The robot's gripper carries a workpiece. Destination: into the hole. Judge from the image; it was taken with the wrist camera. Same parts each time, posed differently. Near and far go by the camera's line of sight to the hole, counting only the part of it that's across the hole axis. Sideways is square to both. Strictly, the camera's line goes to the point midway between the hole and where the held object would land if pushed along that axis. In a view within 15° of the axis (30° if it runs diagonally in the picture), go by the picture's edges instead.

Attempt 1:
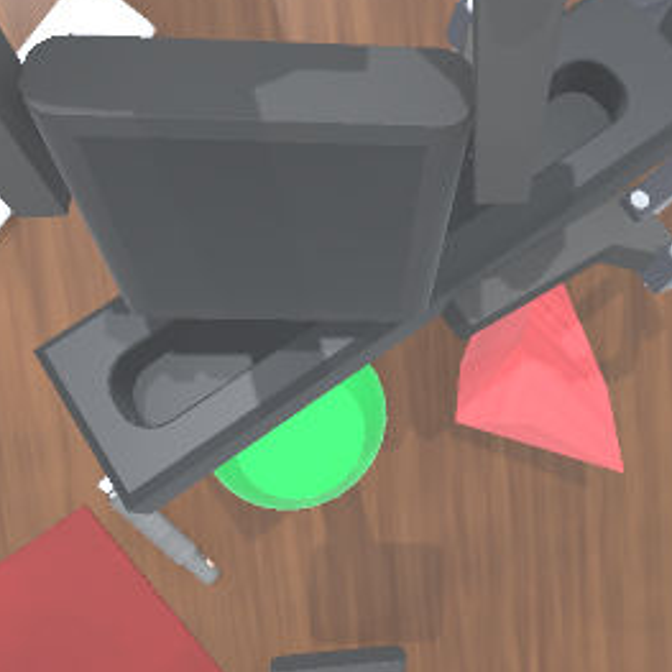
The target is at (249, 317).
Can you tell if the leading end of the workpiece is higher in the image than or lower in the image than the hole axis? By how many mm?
1.8 mm higher
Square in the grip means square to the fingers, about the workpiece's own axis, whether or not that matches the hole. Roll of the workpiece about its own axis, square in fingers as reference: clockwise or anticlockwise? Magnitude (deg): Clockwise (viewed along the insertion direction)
1° anticlockwise
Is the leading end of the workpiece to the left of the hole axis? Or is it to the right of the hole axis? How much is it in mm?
8.3 mm right
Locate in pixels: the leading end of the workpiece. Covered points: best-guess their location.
(279, 289)

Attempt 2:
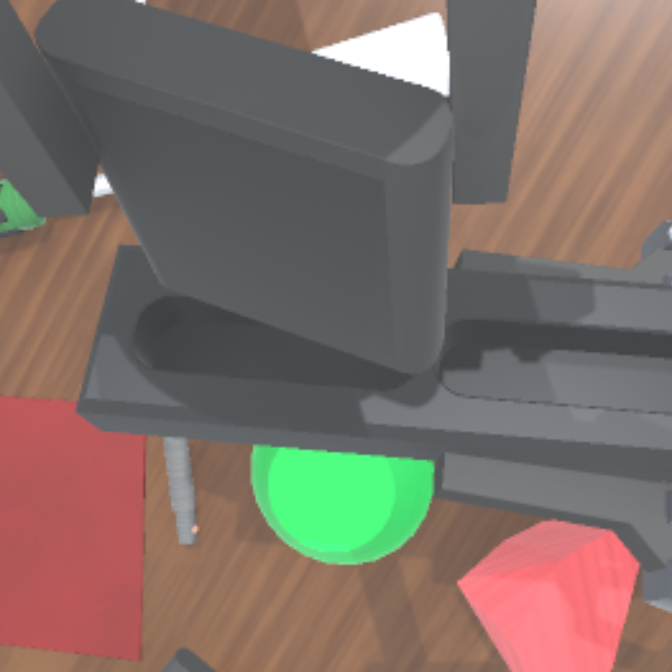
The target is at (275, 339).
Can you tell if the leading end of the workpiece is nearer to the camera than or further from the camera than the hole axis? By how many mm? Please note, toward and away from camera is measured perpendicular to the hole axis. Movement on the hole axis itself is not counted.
4.8 mm nearer
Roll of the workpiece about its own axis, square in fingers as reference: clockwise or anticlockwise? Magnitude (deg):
21° clockwise
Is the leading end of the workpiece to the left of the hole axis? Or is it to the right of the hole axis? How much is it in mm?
7.2 mm right
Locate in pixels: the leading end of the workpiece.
(297, 302)

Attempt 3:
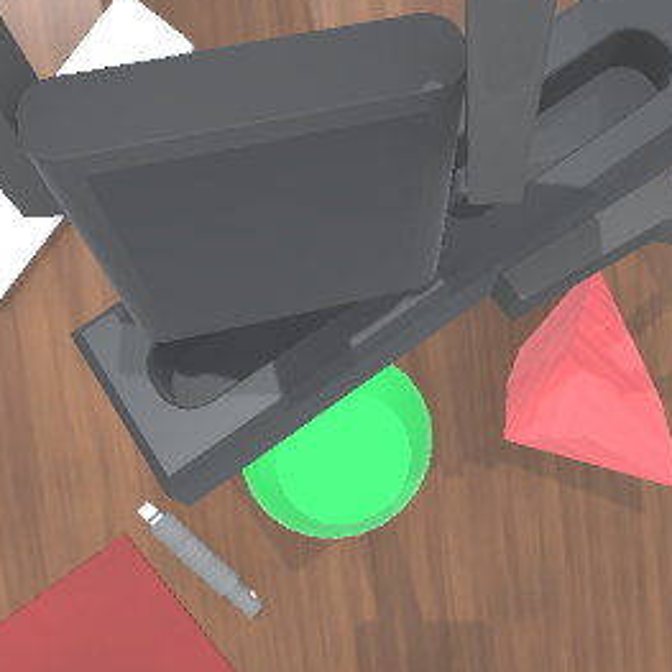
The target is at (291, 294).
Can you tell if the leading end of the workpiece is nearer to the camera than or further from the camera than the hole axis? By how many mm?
0.7 mm nearer
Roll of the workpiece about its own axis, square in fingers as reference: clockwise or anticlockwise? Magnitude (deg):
14° anticlockwise
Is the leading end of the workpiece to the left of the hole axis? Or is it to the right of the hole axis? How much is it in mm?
0.5 mm right
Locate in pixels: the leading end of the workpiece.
(289, 285)

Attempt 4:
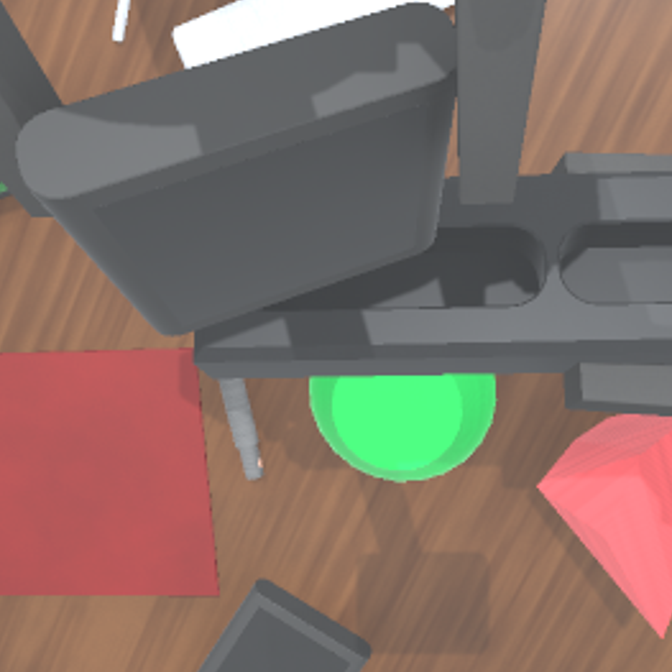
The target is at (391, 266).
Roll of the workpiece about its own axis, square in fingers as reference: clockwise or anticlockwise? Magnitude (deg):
20° anticlockwise
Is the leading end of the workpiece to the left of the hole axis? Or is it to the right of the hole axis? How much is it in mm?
18.4 mm left
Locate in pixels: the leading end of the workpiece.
(292, 264)

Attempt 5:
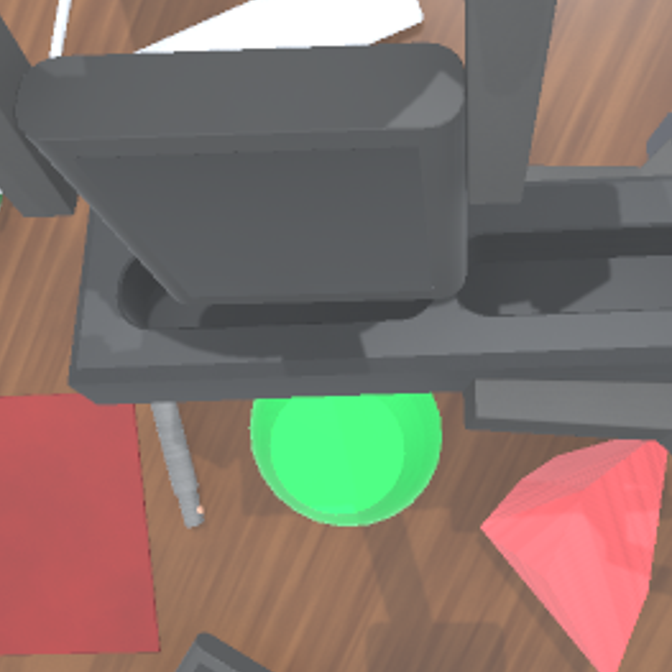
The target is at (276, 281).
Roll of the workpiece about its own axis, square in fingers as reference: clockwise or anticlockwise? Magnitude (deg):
0°
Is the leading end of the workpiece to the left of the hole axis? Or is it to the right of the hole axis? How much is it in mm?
7.8 mm right
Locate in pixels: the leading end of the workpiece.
(316, 271)

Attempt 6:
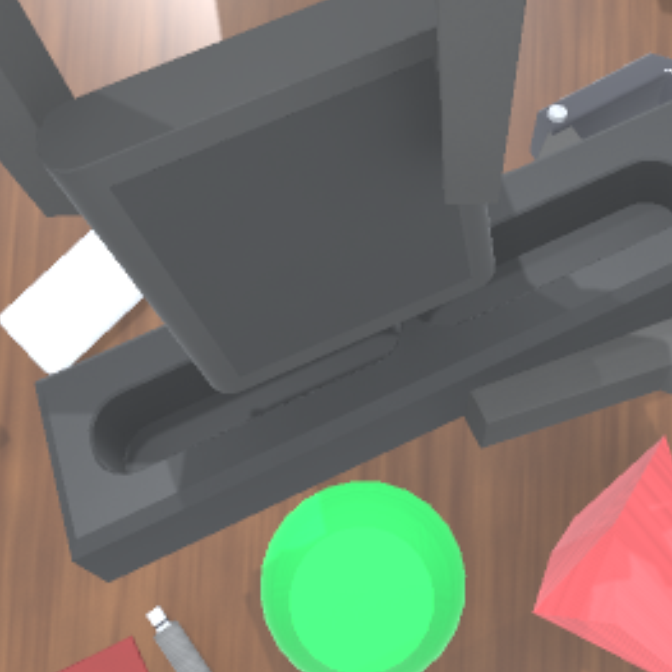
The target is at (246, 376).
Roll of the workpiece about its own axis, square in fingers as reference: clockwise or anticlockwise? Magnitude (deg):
22° anticlockwise
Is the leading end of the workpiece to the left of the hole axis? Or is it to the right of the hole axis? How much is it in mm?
23.2 mm right
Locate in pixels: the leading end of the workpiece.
(350, 313)

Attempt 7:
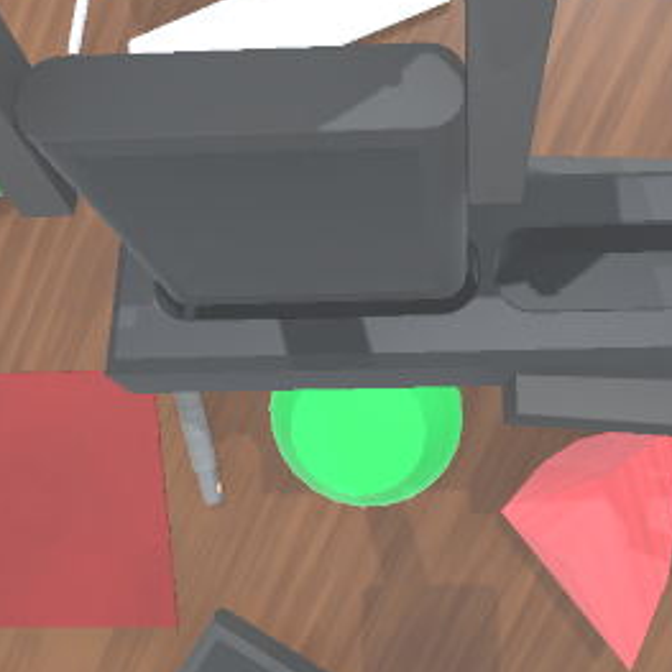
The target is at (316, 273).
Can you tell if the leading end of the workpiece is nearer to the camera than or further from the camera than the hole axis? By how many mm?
0.0 mm
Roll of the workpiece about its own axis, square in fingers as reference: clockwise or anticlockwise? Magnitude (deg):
0°
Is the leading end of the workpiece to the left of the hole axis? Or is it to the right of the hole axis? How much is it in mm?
0.0 mm
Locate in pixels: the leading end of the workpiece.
(316, 271)

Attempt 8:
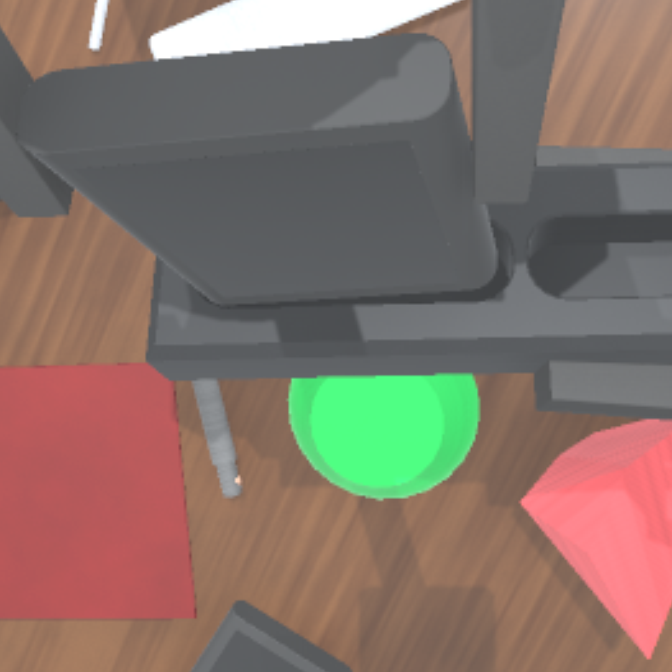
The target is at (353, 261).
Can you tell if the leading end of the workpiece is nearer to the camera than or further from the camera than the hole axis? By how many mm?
2.2 mm nearer
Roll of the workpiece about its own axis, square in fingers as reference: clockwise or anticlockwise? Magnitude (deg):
0°
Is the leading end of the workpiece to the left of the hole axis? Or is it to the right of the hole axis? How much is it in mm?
1.5 mm left
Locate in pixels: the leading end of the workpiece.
(347, 267)
